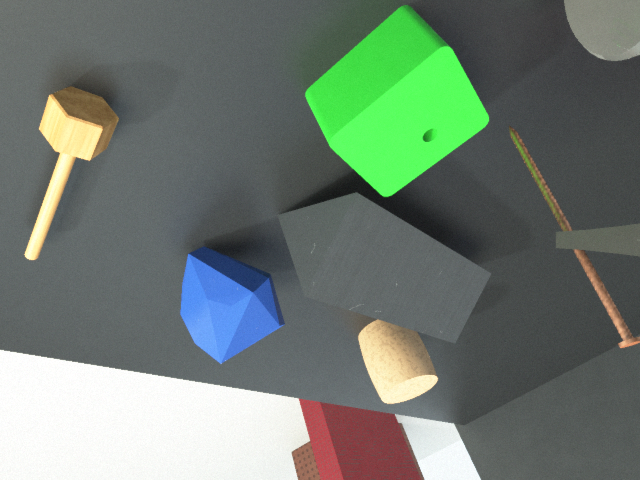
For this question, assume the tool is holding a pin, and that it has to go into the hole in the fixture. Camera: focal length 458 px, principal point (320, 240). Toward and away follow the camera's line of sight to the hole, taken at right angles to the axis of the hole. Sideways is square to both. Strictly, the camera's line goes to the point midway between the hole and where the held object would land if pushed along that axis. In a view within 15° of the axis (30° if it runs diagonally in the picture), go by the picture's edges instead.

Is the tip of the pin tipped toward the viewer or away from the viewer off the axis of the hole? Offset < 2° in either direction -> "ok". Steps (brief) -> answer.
If it were straight, the pin would be seen about 52° from end-on
It's seen about 58° from end-on
Its rear end leans 58 - 52 = 6° away from the viewer, so its tip points toward the viewer
=> toward
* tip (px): (509, 125)
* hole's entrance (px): (430, 135)
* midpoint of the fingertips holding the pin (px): (572, 239)
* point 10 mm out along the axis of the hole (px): (443, 154)
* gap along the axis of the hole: 3.6 mm
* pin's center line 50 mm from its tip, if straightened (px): (610, 234)
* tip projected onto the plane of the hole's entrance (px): (503, 119)
